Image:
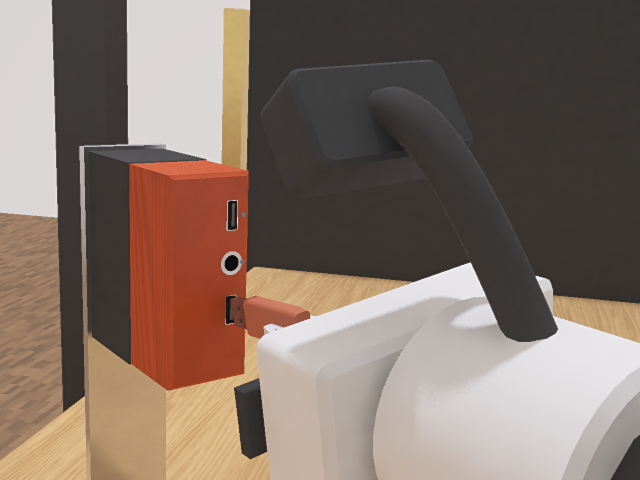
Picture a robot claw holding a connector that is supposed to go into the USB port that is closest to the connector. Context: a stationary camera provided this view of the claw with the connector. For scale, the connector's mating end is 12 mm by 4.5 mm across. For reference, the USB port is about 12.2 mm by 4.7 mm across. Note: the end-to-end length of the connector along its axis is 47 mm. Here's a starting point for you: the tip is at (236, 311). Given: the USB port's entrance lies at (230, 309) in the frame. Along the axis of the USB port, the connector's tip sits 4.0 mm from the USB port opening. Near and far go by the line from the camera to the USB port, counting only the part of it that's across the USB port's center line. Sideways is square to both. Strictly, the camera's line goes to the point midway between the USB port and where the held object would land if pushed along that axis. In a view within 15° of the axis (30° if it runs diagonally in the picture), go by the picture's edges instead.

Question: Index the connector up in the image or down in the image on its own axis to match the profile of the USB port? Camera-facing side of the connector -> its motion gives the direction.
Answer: Up
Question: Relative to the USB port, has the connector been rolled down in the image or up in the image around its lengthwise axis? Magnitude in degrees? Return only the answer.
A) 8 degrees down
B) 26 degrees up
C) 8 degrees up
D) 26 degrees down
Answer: A
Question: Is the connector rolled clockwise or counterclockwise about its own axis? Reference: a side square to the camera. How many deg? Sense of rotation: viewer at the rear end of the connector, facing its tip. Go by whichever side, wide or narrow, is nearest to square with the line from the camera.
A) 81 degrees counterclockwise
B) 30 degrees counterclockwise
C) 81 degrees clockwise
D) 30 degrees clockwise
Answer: B
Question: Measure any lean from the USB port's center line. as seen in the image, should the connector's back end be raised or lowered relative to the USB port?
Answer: it should be lowered.
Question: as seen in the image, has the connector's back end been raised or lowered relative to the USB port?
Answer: it's been raised.
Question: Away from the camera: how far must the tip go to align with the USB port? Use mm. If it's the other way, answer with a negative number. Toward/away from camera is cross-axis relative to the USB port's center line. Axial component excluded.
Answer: -0.3
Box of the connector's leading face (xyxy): [230, 296, 243, 326]
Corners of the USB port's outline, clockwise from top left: (226, 296), (235, 295), (235, 322), (225, 324)
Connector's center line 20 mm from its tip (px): (264, 318)
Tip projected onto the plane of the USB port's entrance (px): (231, 308)
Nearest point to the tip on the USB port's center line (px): (235, 312)
